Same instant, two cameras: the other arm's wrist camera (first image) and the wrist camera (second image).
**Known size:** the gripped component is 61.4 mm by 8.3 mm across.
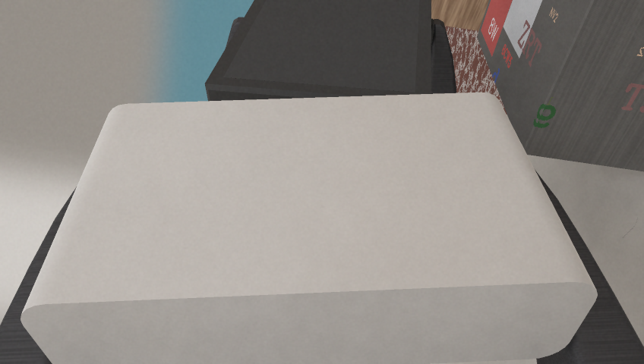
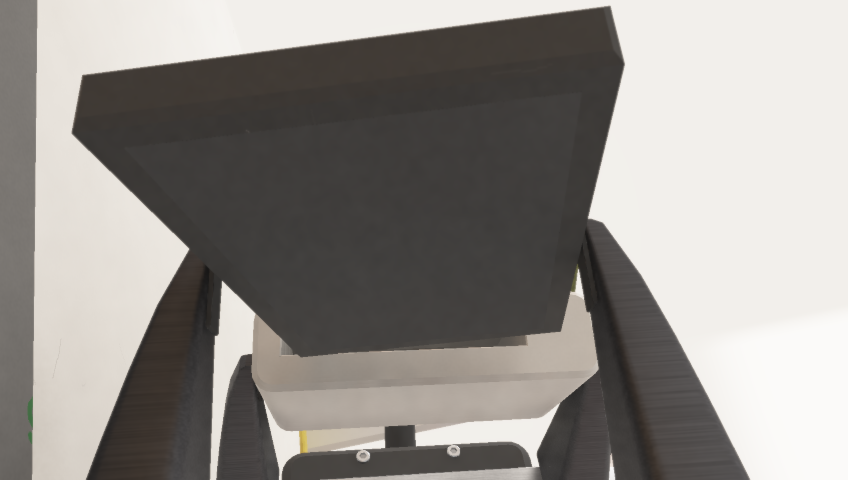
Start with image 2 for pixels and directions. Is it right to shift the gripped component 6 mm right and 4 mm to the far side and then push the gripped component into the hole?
No. That move goes the wrong way. Tilt the gripped component's back end 11 deg right and 4 deg to the far side, pivoting on its tip. Move the gripped component 6 mm left and 4 mm to the far side. Then push it straight in.
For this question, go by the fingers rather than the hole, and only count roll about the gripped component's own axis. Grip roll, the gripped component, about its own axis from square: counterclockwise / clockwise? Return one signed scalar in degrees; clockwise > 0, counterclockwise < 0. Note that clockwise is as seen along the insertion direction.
0
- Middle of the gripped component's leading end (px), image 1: (314, 107)
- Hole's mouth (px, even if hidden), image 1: (333, 127)
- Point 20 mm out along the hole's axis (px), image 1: (328, 82)
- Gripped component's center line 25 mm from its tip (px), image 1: (327, 61)
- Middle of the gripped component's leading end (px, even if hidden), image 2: (428, 329)
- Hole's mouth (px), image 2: (405, 329)
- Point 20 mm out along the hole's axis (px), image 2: (410, 302)
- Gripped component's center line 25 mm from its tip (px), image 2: (415, 292)
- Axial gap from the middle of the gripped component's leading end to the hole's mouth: 16 mm
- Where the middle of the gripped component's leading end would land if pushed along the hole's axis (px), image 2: (422, 349)
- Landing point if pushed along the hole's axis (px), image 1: (316, 146)
